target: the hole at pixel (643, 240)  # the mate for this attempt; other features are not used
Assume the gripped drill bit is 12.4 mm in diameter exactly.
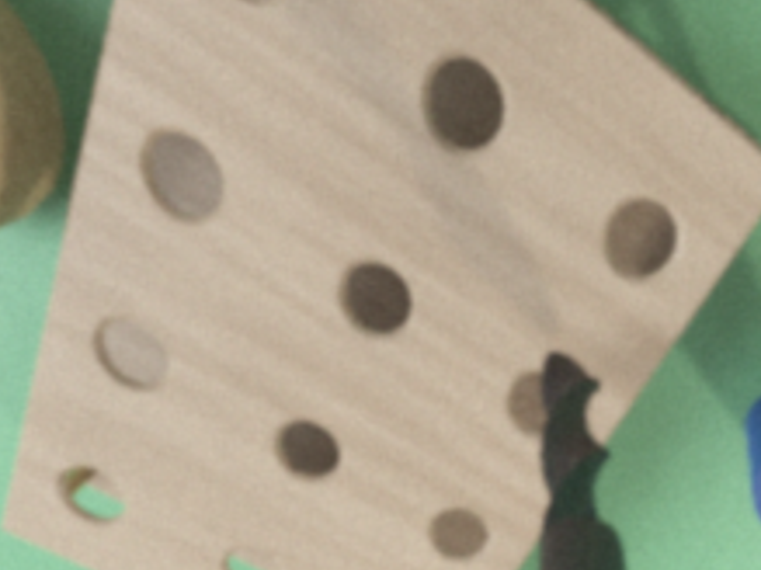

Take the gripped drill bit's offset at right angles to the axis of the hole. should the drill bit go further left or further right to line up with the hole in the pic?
further right

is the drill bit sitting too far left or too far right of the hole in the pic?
too far left

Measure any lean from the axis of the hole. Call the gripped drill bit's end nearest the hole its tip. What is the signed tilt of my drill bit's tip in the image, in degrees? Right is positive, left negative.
-3°

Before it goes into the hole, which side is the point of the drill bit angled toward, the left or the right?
It's angled toward the left.

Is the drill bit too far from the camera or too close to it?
Too far from the camera, by 22.3 mm.

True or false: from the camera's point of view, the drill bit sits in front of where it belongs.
False
